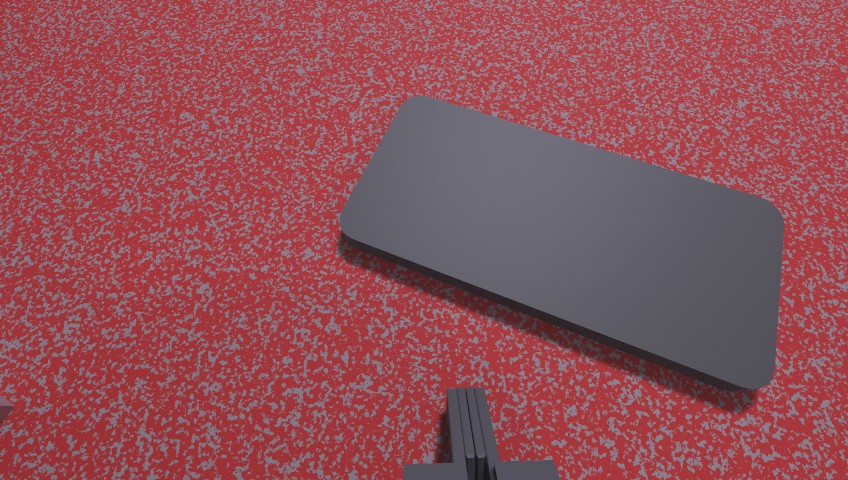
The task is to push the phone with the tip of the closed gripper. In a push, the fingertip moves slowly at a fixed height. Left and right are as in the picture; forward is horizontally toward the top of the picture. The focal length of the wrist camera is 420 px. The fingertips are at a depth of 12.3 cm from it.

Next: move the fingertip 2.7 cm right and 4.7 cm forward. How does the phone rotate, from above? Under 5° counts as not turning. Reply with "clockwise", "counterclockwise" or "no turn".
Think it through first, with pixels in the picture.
The push goes from (465, 403) to (538, 256).
In the picture, it goes mostly up.
The center of mass is at (555, 223).
The push's line passes through the center of mass.
Pushing up, through the center of mass, slides it with almost no turn.
Answer: no turn

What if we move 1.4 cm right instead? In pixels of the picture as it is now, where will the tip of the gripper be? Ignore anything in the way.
(513, 403)

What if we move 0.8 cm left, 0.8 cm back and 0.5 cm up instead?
(439, 433)
